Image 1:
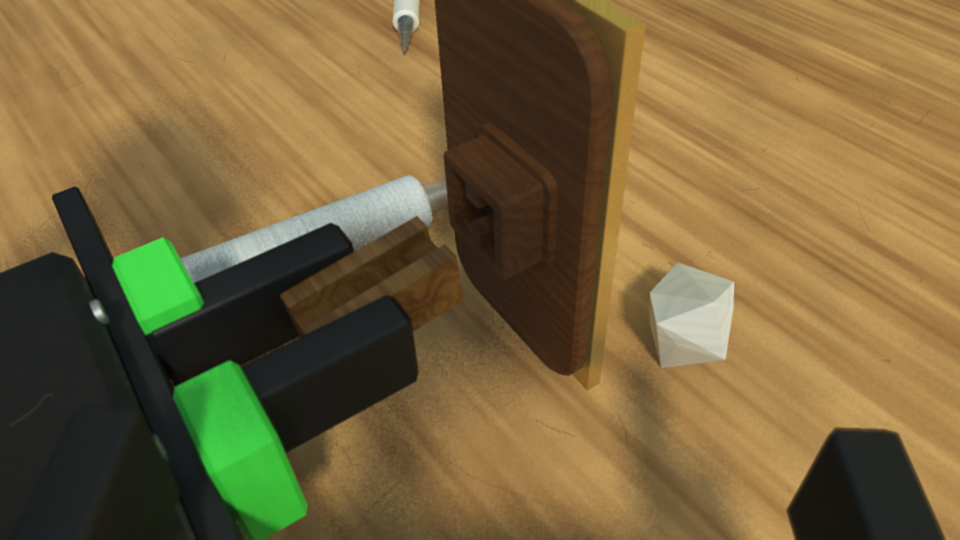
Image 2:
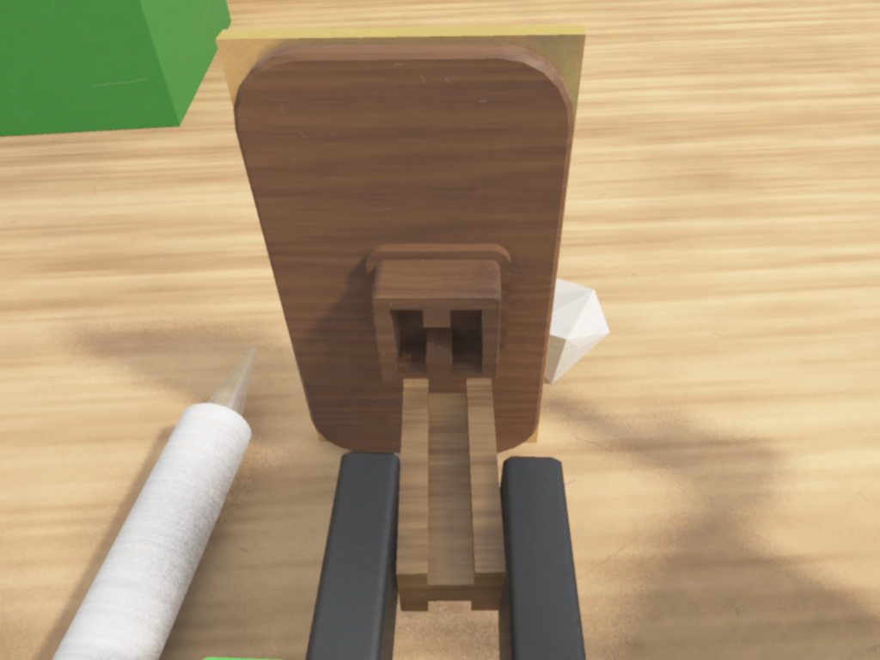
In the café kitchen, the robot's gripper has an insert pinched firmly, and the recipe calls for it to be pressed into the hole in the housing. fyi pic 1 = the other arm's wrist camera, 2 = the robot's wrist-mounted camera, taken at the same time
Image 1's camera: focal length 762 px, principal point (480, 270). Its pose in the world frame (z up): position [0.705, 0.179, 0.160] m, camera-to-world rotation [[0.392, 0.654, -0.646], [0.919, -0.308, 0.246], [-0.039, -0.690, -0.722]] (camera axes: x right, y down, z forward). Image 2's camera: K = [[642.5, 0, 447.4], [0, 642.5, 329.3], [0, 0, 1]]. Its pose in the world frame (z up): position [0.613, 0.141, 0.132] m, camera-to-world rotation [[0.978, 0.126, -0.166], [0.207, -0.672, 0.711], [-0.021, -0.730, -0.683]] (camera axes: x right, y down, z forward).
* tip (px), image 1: (440, 258)
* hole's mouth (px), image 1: (473, 216)
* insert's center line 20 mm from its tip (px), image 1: (359, 307)
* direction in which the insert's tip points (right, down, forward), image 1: [0.80, -0.50, 0.32]
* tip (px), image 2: (447, 404)
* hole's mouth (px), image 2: (437, 343)
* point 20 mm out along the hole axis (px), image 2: (433, 432)
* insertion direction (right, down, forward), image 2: [0.03, -0.68, 0.73]
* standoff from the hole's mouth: 9.7 mm
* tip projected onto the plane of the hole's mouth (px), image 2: (448, 363)
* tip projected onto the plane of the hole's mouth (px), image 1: (478, 239)
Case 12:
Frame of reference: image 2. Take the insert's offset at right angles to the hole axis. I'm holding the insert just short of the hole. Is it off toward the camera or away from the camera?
It's off away from the camera.
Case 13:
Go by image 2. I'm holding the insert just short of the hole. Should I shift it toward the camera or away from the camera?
I should shift it toward the camera.
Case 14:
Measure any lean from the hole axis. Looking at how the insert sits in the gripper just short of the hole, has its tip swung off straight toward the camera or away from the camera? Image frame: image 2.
Its tip has swung 5° toward the camera.
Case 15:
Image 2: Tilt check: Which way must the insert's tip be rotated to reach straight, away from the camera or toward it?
The tip must be rotated 5° away from the camera.
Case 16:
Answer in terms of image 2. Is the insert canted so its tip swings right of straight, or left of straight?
Left
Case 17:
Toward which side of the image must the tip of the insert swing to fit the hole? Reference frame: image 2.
Right
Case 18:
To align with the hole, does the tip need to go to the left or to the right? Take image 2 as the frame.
left
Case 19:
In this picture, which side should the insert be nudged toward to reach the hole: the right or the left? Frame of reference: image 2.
It should be nudged toward the left.
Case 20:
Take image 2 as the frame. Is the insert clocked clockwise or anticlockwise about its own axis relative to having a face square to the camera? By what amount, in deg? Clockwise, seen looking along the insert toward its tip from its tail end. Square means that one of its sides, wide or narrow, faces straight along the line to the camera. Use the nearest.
clockwise, 1°
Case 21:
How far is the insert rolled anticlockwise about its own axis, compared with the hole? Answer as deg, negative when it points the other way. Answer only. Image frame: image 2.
-2
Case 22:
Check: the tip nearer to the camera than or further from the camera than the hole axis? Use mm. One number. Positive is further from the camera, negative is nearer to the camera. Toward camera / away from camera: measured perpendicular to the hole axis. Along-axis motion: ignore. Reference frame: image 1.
2.6
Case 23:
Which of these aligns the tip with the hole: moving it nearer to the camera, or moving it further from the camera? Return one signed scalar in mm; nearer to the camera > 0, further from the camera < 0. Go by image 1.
2.6
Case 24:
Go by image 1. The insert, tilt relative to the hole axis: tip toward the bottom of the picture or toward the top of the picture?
up
